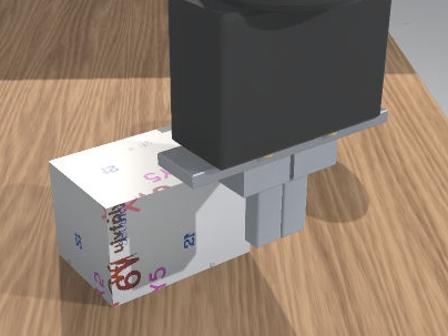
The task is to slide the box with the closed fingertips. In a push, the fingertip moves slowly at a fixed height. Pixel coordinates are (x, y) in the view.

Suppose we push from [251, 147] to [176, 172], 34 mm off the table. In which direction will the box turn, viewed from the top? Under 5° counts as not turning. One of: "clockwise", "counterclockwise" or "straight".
counterclockwise

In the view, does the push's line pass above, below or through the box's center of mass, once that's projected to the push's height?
Above it

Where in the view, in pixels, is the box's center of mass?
[152, 207]
